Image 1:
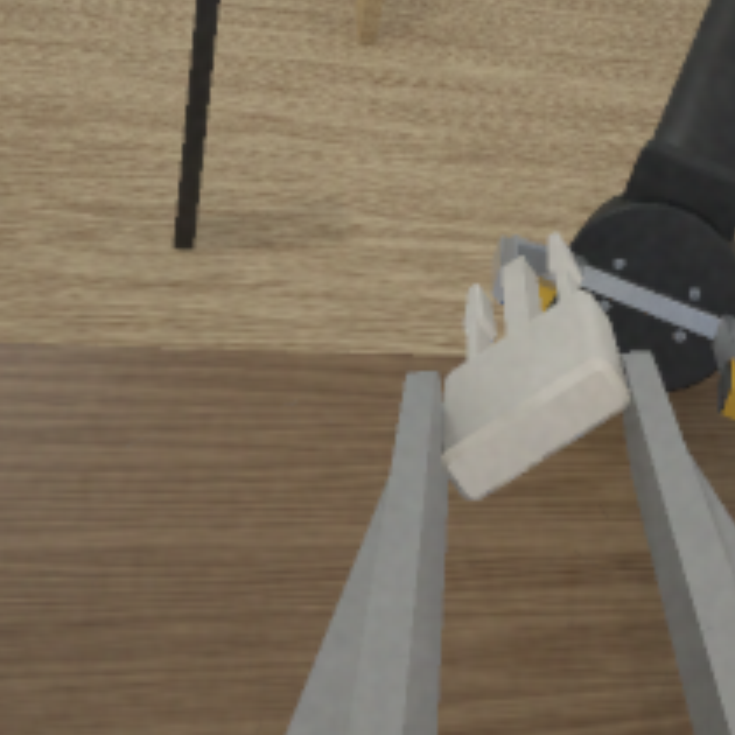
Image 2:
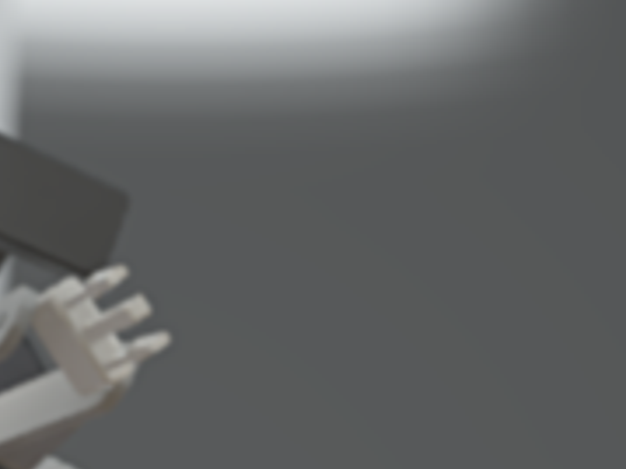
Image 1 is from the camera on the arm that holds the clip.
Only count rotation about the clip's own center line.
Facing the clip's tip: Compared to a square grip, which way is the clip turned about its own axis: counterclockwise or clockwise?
clockwise
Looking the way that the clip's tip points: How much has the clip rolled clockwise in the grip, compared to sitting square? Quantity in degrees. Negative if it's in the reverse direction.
-29
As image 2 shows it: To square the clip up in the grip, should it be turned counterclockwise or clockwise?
counterclockwise
